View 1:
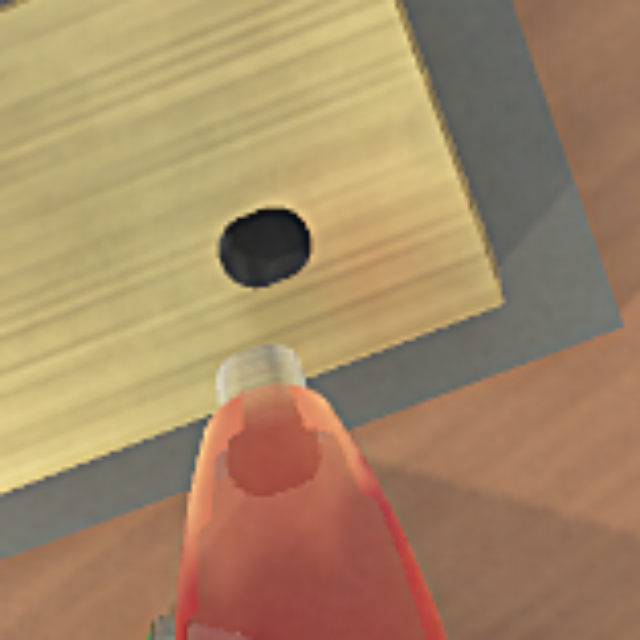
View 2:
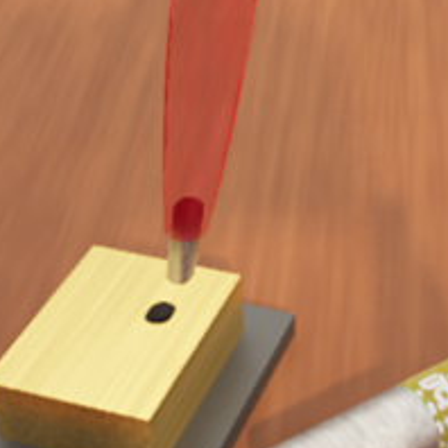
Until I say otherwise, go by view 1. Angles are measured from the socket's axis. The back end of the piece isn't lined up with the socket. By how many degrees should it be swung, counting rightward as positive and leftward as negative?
-7°
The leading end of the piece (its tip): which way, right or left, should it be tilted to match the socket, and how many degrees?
Right, 7°
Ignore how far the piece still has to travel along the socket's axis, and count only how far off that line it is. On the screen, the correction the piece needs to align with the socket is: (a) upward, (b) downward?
(a) upward
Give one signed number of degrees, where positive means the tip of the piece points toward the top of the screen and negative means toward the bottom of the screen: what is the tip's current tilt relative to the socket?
8
